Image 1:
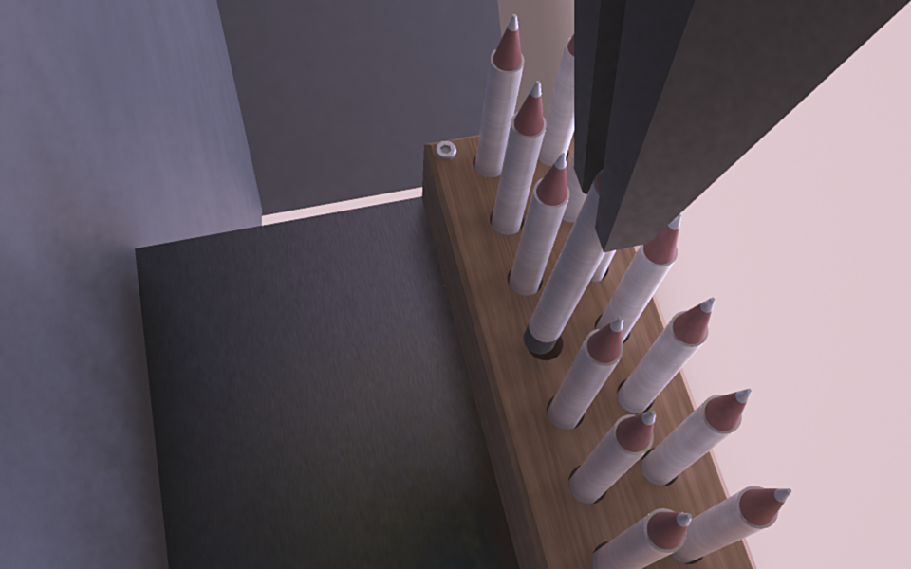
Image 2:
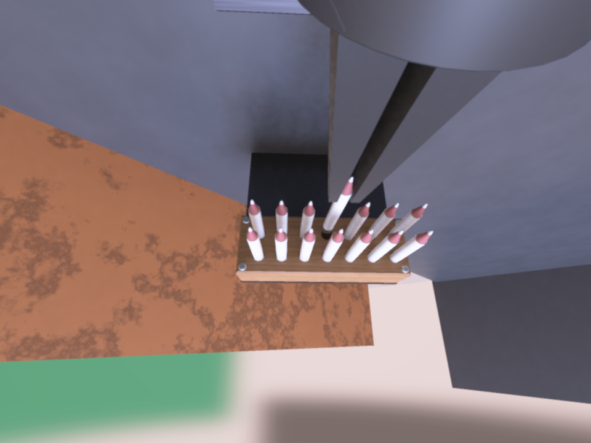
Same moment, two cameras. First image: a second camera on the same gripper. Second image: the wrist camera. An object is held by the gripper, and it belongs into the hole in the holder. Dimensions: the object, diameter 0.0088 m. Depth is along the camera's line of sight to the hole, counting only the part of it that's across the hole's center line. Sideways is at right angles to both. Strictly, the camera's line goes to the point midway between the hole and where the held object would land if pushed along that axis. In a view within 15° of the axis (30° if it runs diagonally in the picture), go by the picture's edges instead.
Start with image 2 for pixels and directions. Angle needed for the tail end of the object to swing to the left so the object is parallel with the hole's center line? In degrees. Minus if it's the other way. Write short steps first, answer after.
Leading end at (326, 229)
50 mm back along its center line: (337, 207)
If it were straight, that would be at (336, 204)
The difference has a component of 1.9 px to the right
At about 1.38 px/mm, that's 1.9 / 1.38 = 1.4 mm
Its tail end leans asin(1.4 / 50) = 2° that way, so its leading end points to the left
So: 2
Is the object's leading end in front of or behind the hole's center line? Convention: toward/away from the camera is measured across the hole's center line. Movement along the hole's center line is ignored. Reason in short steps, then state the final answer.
Image 2: leading end at (326, 229), hole at (326, 234)
Image 1: leading end at (538, 340), hole at (544, 343)
Let g be the gap along the axis, d the offset away from image 2's camera, and s the offset to the right in image 2
s ≈ -1.9 mm
In image 2 it looks 4.4 mm out along the axis: 0.38 g + 0.93 d + 0.01 s = 4.4
In image 1 it looks 0.0 mm out along the axis: 0.39 g - 0.23 d + 0.89 s = 0.0
Solving: g = 5.8 mm, d = 2.4 mm
So: behind
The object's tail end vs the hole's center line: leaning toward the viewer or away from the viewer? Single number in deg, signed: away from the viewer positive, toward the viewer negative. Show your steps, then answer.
If it were straight, the object would be seen about 23° from end-on
It's seen about 21° from end-on
Its tail end leans 23 - 21 = 2° toward the viewer, so its leading end points away from the viewer
So: -2
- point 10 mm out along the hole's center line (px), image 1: (550, 329)
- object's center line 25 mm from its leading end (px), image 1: (557, 302)
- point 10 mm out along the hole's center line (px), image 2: (328, 230)
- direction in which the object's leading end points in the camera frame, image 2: [-0.05, 0.34, 0.94]
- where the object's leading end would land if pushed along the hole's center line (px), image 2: (325, 231)
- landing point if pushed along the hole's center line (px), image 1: (535, 347)
